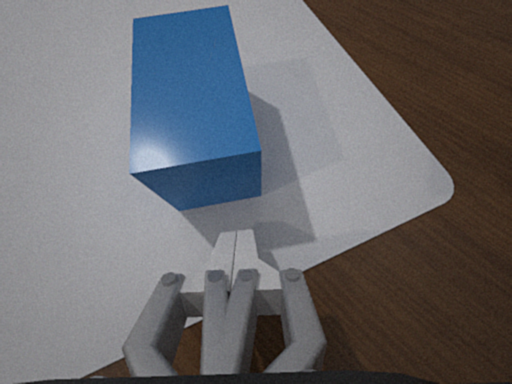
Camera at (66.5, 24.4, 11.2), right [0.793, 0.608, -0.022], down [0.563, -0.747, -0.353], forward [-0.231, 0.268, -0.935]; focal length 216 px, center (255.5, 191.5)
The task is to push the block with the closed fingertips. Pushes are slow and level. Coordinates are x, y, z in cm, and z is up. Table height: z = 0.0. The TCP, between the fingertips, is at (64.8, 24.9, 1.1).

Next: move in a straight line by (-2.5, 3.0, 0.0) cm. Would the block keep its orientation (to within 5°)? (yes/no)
no

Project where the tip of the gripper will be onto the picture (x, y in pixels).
(237, 166)

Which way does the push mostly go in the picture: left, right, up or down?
up

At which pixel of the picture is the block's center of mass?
(202, 114)

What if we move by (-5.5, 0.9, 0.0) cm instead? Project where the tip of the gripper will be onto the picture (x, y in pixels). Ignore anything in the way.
(169, 163)
